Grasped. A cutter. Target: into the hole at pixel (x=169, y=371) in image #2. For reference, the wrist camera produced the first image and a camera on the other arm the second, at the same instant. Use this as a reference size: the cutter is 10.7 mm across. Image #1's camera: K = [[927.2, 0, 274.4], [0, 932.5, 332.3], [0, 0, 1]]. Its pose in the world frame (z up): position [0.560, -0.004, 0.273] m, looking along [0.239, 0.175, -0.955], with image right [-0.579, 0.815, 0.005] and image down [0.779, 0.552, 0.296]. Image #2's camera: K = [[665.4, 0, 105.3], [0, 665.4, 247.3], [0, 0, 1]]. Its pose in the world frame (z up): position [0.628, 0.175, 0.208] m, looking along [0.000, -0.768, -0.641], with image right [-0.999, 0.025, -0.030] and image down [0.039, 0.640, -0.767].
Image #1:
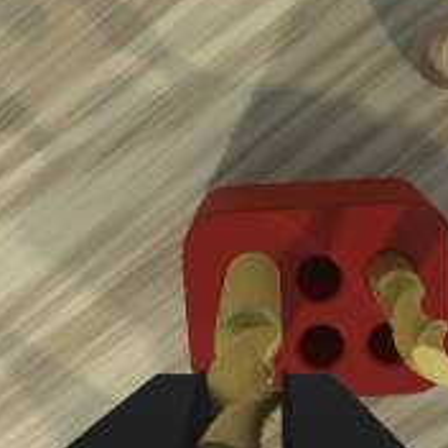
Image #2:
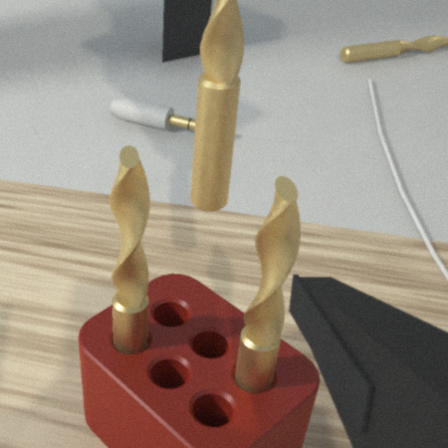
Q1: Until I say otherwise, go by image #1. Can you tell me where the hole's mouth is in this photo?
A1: (322, 347)

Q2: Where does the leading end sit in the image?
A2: (252, 277)

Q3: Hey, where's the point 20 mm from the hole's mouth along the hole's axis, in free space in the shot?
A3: (326, 375)

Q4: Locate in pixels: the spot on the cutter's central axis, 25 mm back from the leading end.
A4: (250, 311)

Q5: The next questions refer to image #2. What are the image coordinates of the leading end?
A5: (208, 202)

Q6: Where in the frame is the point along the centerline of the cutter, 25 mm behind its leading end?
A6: (215, 126)

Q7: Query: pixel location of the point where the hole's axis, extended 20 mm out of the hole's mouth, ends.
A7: (171, 324)

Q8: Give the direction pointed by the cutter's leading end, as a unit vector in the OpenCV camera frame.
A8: [0.03, 0.77, 0.64]

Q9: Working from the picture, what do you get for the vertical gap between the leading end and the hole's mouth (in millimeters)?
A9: 39.3 mm

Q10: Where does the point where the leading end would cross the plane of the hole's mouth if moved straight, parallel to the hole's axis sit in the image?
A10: (200, 300)

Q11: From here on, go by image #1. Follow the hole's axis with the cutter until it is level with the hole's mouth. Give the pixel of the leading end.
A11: (255, 237)

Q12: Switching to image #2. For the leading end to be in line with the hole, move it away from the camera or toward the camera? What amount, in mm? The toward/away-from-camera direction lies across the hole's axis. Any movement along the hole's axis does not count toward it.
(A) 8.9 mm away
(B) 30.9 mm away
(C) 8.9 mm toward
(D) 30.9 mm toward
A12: D

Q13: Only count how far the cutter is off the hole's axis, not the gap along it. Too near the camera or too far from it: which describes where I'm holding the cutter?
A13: Too far from it.

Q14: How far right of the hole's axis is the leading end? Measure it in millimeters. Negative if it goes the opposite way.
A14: 8.0

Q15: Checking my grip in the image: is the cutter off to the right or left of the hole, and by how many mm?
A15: Right, 8.0 mm
